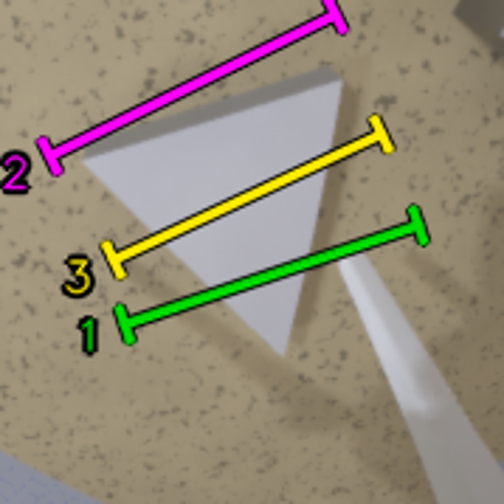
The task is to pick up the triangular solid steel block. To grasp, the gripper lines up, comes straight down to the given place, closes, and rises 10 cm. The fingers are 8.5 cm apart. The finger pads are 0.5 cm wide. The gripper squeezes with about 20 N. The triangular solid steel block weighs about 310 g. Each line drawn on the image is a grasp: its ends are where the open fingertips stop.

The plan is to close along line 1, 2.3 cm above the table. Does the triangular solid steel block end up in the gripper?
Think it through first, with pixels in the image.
Open fingertips: (124, 324) and (418, 225)
Way in: clear.
Between the pads: nothing. They close 0.9 cm short of it.
Answer: No.
